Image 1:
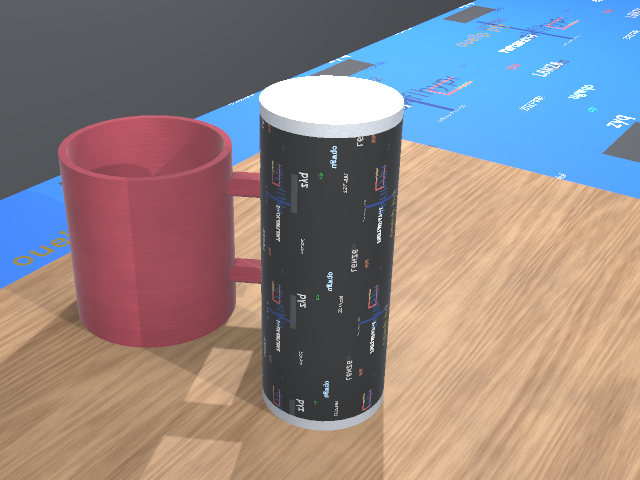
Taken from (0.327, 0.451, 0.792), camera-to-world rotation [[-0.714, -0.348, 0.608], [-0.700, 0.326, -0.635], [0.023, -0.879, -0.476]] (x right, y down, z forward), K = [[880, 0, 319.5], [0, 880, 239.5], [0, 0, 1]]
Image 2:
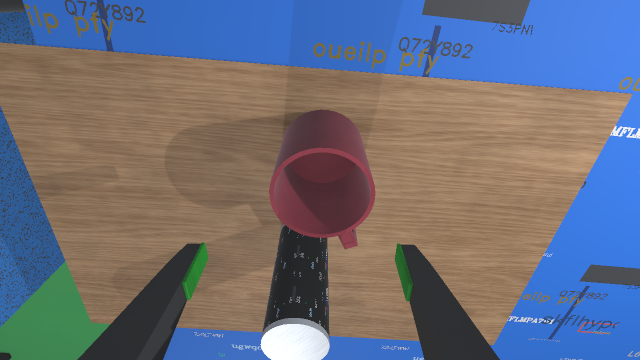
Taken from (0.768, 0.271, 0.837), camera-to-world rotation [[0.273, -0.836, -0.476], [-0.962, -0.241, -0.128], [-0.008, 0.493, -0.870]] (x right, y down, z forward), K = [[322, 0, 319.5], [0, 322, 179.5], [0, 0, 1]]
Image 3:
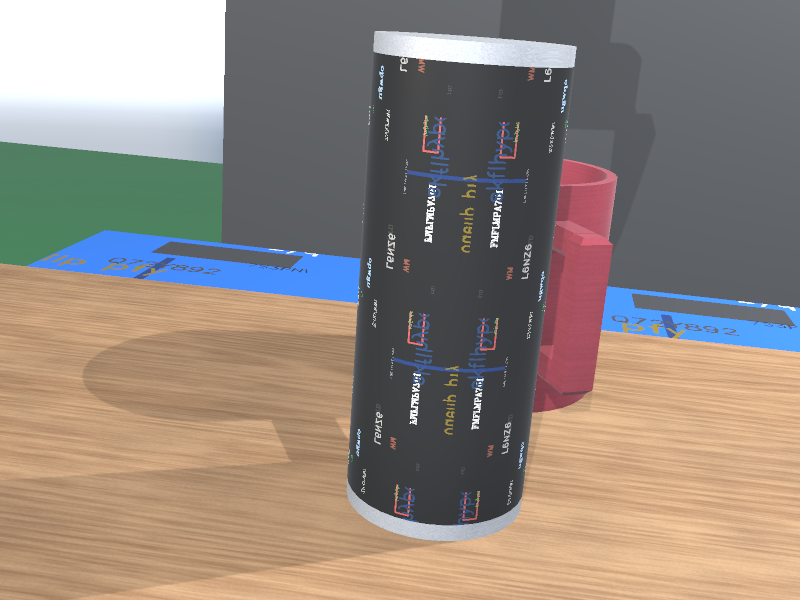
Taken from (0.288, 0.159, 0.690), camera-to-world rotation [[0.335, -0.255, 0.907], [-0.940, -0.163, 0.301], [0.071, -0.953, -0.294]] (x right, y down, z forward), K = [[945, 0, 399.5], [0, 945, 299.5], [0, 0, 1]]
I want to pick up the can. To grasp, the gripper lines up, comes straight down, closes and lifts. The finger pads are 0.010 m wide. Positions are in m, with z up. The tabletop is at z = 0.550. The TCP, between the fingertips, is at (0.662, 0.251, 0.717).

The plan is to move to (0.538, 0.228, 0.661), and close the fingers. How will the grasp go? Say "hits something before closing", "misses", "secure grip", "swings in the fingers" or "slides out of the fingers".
secure grip

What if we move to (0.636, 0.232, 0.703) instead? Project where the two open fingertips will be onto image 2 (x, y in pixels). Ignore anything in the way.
(243, 272) and (404, 273)

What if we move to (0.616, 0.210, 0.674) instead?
(279, 269) and (413, 269)
